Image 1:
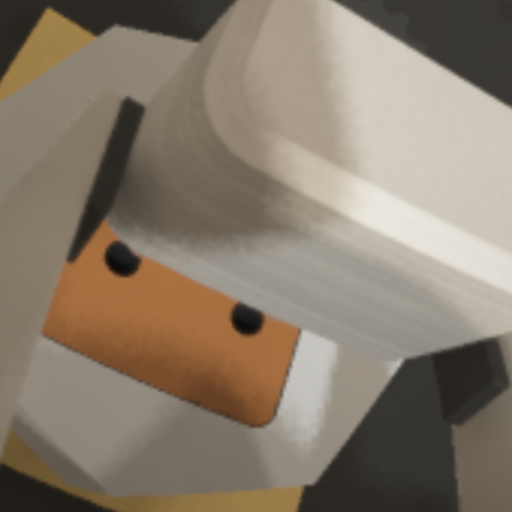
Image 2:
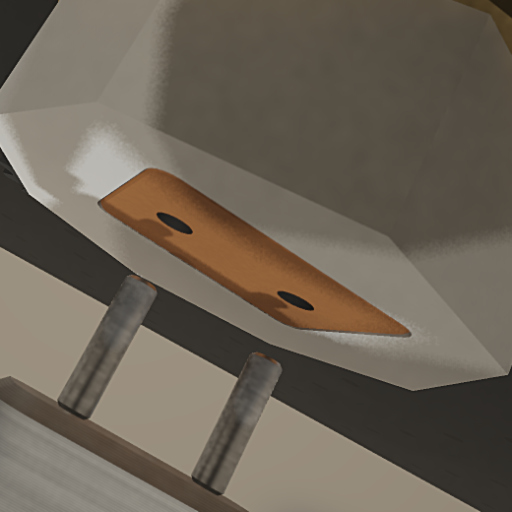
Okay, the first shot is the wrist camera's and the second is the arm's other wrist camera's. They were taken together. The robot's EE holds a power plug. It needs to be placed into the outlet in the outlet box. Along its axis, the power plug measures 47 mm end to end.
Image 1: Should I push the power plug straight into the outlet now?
Yes. It's lined up and straight, so slide it straight in.
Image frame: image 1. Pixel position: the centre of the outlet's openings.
(186, 290)
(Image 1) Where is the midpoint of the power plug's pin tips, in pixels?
(210, 275)
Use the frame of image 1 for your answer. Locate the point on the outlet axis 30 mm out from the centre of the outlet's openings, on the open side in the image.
(296, 235)
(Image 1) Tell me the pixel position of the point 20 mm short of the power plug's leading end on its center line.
(287, 236)
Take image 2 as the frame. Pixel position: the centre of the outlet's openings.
(236, 262)
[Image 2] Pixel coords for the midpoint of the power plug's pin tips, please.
(206, 321)
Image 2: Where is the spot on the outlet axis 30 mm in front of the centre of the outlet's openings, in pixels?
(121, 484)
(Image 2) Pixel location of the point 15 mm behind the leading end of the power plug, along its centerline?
(149, 432)
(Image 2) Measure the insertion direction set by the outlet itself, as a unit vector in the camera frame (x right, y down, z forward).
[0.49, -0.84, 0.23]
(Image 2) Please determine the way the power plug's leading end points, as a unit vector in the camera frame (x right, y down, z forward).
[0.48, -0.84, 0.23]
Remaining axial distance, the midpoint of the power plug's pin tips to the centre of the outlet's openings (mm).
8.3 mm
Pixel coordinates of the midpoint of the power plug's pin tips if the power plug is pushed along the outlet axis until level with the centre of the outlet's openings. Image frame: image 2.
(236, 263)
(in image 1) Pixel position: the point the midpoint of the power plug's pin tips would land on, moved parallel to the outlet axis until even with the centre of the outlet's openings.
(185, 287)
